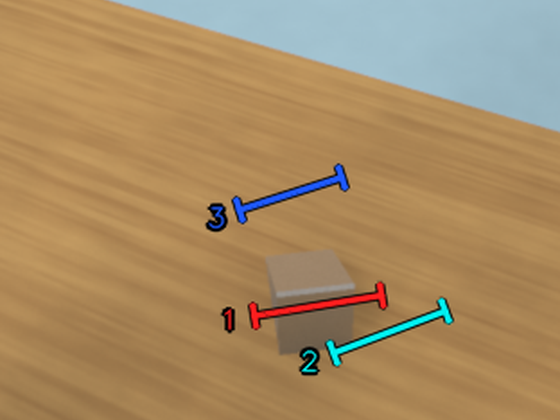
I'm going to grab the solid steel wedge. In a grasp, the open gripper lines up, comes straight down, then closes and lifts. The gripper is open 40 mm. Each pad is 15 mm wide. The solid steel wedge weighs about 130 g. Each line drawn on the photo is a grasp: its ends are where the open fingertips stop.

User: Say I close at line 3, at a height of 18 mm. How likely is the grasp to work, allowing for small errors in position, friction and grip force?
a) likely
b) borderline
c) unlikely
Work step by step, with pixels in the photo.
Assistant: Open fingertips: [239, 210] and [341, 177]
Way in: clear.
Between the pads: nothing. They close 24 mm to the side of it.
Answer: c
